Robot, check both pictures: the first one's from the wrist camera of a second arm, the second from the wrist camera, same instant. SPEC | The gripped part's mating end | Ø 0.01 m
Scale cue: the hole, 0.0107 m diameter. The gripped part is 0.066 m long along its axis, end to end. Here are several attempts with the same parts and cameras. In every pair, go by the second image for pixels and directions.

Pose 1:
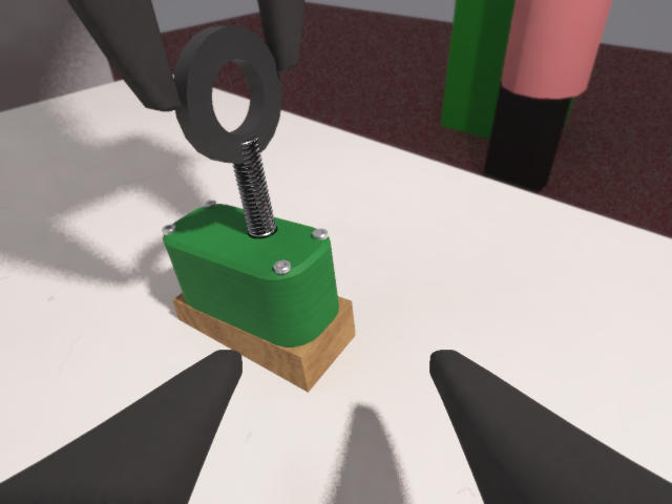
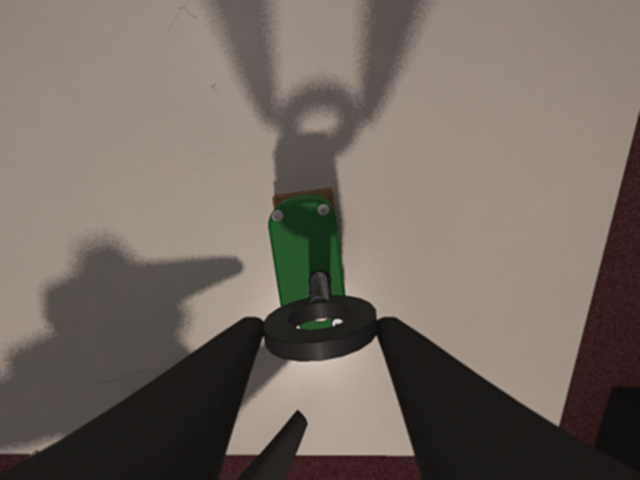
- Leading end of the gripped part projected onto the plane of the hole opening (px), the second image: [320, 281]
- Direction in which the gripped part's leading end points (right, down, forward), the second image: [0.00, -0.19, 0.98]
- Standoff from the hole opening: 0.3 mm

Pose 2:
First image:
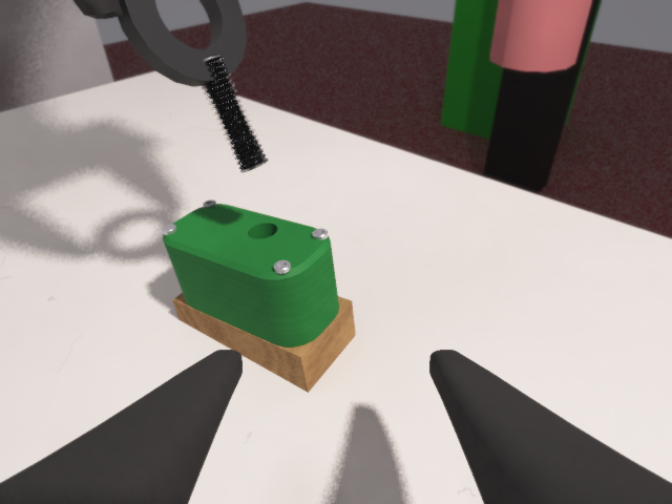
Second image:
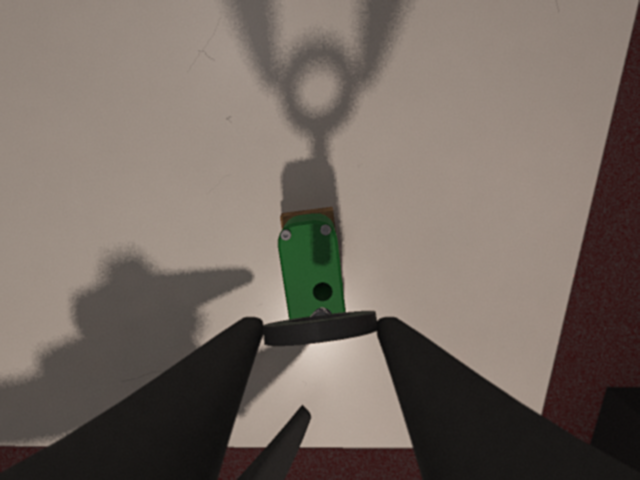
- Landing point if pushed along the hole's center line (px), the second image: [322, 298]
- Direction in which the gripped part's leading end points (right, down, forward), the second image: [0.02, 0.15, 0.99]
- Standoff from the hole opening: 25.4 mm
